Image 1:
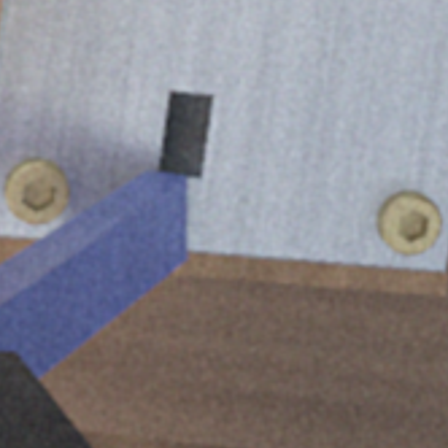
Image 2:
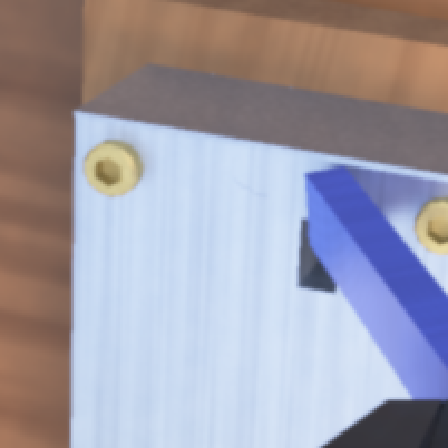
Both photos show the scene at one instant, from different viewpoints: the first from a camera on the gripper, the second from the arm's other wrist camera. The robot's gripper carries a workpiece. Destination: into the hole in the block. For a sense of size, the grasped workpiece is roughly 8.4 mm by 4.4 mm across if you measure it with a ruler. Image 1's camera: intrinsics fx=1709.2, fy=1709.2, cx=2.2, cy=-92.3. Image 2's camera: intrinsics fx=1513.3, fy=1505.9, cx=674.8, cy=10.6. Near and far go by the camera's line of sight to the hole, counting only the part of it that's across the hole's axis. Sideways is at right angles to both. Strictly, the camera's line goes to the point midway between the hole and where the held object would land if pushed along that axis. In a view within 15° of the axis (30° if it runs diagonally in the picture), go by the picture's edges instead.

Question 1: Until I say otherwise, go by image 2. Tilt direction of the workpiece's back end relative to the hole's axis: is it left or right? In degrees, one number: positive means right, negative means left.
26
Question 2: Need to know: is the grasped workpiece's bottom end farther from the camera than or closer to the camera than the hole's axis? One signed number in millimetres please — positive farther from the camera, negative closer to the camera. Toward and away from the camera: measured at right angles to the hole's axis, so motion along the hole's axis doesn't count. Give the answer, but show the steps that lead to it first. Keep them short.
Image 2: tip at (327, 205), hole at (318, 256)
Image 1: tip at (166, 215), hole at (185, 134)
Let g be the gap along the axis, d the offset away from image 2's camera, and s the offset to the right in image 2
s ≈ -3.0 mm
In image 2 it looks -4.8 mm out along the axis: 0.54 g + 0.84 d + 0.01 s = -4.8
In image 1 it looks -6.6 mm across the axis (right is positive): 0.99 d - 0.16 s = -6.6
Solving: g = 2.3 mm, d = -7.2 mm
So: -7.2
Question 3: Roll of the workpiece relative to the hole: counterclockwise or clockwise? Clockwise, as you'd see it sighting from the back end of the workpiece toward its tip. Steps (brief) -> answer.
Across its tip, its midline runs from (307, 208) to (346, 201)
Matched to the hole, that would run from (307, 206) to (346, 203)
So it's rolled about 7° counterclockwise
So: Counterclockwise
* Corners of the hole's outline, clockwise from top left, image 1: (169, 90), (214, 94), (201, 179), (157, 175)
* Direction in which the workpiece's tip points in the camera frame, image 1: [0.46, -0.11, 0.88]
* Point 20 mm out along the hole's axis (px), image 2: (246, 340)
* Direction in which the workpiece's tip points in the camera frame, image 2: [-0.46, -0.25, 0.85]
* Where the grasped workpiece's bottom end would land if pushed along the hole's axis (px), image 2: (334, 196)
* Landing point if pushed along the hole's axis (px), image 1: (161, 207)
